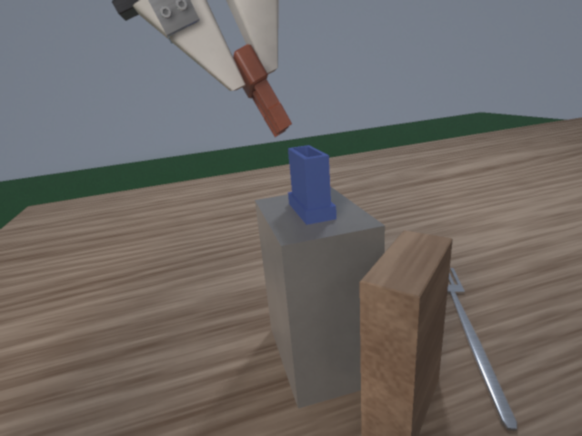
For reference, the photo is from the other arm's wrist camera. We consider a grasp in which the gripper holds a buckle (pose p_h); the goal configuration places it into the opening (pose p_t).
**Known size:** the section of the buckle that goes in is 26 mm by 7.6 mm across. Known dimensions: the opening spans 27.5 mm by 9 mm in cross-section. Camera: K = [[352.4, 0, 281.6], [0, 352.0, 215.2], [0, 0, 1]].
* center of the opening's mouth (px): (307, 151)
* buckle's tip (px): (283, 131)
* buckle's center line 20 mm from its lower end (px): (264, 98)
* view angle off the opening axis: 78°
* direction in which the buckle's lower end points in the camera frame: [0.51, 0.85, 0.13]
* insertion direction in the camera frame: [0.09, 0.92, 0.37]
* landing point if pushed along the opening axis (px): (284, 150)
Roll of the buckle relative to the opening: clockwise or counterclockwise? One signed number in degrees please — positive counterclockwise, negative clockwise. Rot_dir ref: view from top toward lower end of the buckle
0
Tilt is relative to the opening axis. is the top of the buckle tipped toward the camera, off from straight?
no
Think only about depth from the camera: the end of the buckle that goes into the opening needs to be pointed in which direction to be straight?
Away from the camera
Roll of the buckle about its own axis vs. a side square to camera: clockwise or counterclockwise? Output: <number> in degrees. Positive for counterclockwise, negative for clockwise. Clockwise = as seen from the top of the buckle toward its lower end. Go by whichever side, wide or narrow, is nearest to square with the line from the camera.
12
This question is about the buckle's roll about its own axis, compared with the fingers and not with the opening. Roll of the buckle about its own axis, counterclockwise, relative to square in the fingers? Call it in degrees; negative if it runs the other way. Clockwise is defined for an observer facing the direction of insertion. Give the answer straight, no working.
3
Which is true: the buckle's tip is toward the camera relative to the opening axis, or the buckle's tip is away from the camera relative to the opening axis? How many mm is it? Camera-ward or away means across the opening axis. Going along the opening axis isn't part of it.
Can't tell exactly from this view: probably between 1.0 mm toward and 10.0 mm away. A closer look or another angle would help.
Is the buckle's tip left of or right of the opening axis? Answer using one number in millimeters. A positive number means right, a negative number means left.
-12.2
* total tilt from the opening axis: 28°
